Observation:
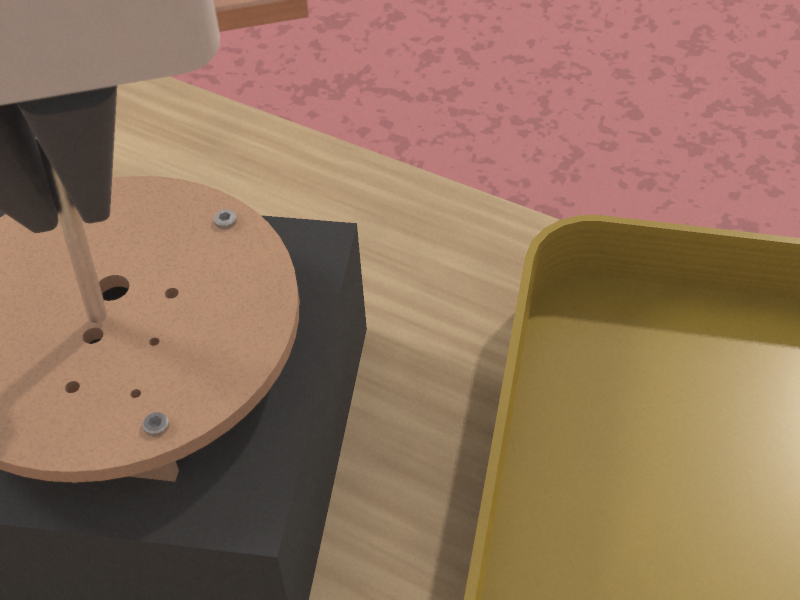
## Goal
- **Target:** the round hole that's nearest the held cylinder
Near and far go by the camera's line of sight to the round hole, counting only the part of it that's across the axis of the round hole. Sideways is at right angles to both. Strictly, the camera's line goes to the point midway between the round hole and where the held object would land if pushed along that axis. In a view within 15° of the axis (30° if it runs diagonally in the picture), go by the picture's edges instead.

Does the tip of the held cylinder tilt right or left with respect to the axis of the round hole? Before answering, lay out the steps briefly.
Tip at (97, 316)
30 mm back along its center line: (73, 228)
If it were straight, that would be at (65, 229)
The difference has a component of 7.2 px right
At about 4.71 px/mm, that's 7.2 / 4.71 = 1.5 mm
Its top leans asin(1.5 / 30) = 3° that way, so its tip points left
Answer: left
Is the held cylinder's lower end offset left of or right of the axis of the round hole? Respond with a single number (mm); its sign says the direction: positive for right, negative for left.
2.6
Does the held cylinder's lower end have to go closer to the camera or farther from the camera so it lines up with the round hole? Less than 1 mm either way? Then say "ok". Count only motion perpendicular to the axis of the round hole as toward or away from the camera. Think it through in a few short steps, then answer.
Tip at (97, 316), round hole at (92, 335)
Gap along the axis ≈ 1.9 mm
Pushed straight in, it lands at (99, 321)
Its miss has a component of 10.9 px farther from the camera
Scale that way ≈ 3.13 px/mm
Offset = 10.9 / 3.13 = 3.5 mm
Answer: closer
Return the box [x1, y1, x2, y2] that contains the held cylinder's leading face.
[89, 310, 105, 322]
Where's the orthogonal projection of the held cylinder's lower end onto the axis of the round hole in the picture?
(91, 330)
